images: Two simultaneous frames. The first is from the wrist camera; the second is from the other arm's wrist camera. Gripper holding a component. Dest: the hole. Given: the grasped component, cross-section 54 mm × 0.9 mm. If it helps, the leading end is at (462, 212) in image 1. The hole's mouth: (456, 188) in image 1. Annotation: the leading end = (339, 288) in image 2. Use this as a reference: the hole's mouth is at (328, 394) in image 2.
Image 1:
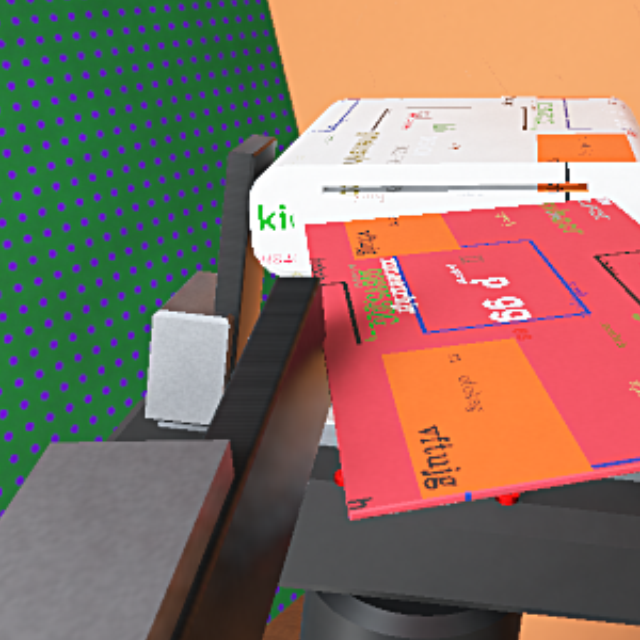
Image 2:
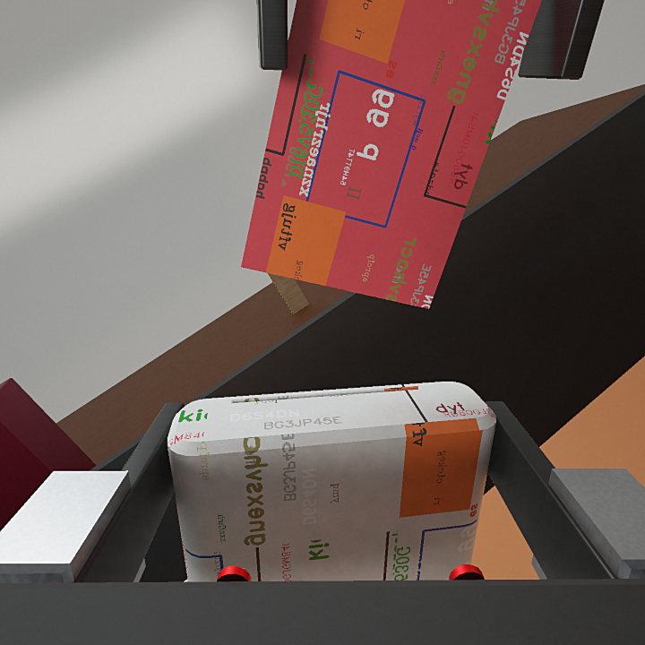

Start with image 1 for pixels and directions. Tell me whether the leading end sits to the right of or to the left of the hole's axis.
right
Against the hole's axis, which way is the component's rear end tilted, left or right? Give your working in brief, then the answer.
Leading end at (462, 212)
50 mm back along its center line: (536, 323)
If it were straight, that would be at (435, 328)
The difference has a component of 97.3 px right
At about 7.78 px/mm, that's 97.3 / 7.78 = 12.5 mm
Its rear end leans asin(12.5 / 50) = 14° that way, so its leading end points left
Answer: right
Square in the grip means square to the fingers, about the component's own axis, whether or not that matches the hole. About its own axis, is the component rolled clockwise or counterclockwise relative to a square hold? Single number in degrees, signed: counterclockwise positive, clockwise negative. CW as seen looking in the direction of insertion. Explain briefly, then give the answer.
Across its leading end, its midline runs from (312, 225) to (600, 200)
Square in the fingers, that would run from (312, 225) to (600, 200)
So it's rolled about 0°
Answer: 0
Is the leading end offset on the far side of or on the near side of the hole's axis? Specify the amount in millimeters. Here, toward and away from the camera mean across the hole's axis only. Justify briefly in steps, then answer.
Image 1: leading end at (462, 212), hole at (456, 188)
Image 2: leading end at (339, 288), hole at (328, 394)
Let g be the gap along the axis, d the offset away from image 1's camera, and s the offset to the right in image 1
s ≈ 2.2 mm
In image 1 it looks 3.7 mm out along the axis: 0.28 g + 0.96 d - 0.02 s = 3.7
In image 2 it looks 28.5 mm out along the axis: 0.86 g - 0.51 d - 0.05 s = 28.5
Solving: g = 30.3 mm, d = -4.9 mm
Answer: 4.9 mm to the near side
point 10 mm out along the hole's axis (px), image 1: (452, 202)
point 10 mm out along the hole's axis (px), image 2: (329, 363)
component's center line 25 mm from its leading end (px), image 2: (366, 196)
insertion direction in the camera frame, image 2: [0.00, 0.93, 0.36]
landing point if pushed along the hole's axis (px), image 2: (337, 386)
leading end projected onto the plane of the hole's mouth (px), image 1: (472, 168)
